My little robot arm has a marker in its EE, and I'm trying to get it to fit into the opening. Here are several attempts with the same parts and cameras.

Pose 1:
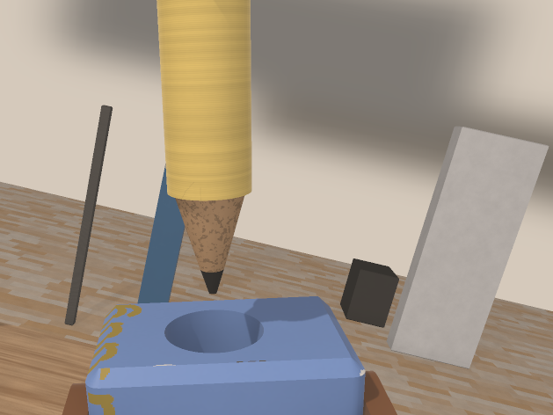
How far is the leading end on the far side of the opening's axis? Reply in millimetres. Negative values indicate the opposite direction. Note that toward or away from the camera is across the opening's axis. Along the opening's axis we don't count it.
0.0

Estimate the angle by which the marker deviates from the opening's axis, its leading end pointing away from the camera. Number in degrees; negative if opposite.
0.0

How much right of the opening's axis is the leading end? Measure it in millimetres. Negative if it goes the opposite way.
0.0
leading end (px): (212, 292)
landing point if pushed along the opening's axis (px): (214, 329)

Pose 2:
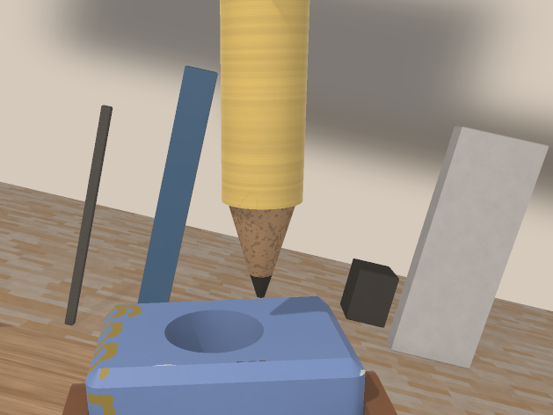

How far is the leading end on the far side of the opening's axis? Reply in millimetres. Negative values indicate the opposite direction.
5.1

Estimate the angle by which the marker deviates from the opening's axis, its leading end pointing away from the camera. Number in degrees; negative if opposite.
-0.2

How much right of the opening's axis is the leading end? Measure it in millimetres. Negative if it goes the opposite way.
8.7
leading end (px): (260, 296)
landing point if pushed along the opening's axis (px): (260, 317)
